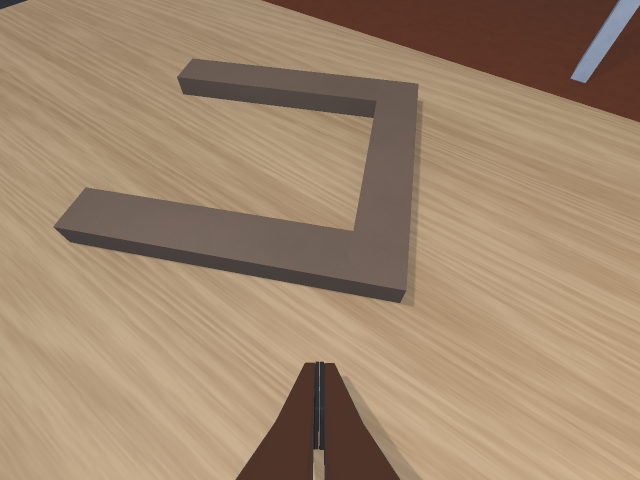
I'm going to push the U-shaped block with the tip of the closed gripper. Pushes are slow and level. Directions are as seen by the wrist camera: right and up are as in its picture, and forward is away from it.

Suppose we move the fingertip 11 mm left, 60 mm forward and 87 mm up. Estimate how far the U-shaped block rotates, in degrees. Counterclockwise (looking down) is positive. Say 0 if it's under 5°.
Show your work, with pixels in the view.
The push goes from (319, 378) to (299, 175).
In the view, it goes mostly up.
The center of mass is at (298, 154).
The push's line passes through the center of mass.
Pushing up, through the center of mass, slides it with almost no turn.
Answer: 0
